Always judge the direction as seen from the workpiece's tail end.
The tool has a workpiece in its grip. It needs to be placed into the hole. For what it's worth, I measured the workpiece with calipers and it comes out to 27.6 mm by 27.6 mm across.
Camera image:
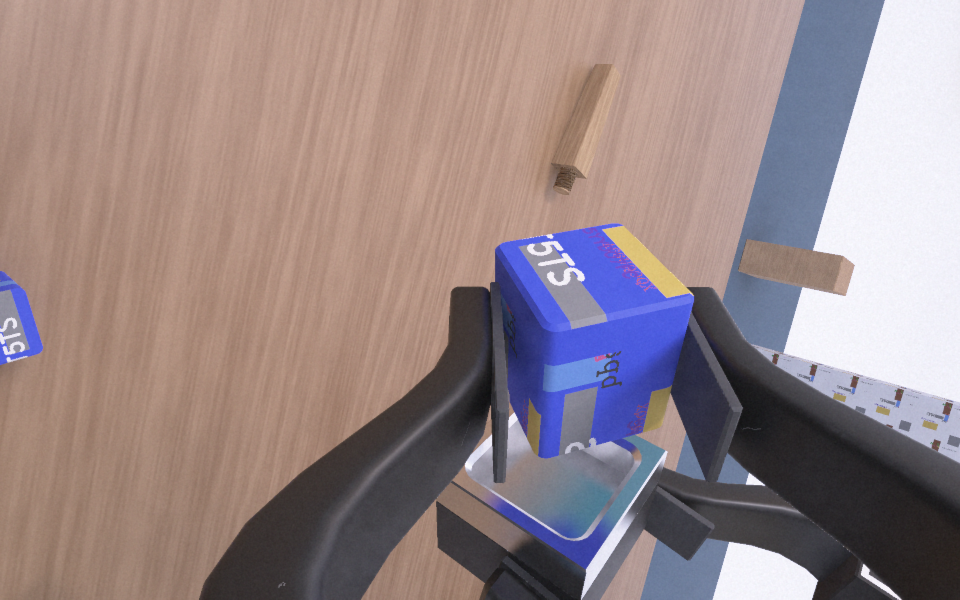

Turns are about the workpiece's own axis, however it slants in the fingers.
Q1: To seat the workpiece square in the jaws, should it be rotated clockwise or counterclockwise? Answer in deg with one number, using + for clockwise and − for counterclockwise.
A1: 17
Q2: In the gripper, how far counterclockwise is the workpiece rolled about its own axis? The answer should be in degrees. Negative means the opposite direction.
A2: 17
